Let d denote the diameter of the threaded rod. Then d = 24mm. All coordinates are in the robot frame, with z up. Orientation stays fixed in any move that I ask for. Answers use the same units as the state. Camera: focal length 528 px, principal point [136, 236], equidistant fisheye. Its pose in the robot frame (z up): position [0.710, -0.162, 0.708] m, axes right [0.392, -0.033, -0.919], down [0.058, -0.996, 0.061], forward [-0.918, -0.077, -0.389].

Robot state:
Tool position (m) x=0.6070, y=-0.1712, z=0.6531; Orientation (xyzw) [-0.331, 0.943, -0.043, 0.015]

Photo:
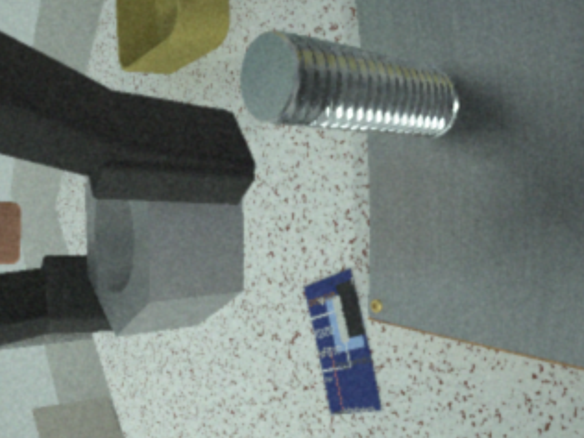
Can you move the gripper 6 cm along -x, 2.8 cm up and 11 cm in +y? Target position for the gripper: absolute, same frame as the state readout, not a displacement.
x=0.5470, y=-0.0612, z=0.6811

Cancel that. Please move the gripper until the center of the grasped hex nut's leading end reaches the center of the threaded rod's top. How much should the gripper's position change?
x=0.0022, y=0.0365, z=-0.0194
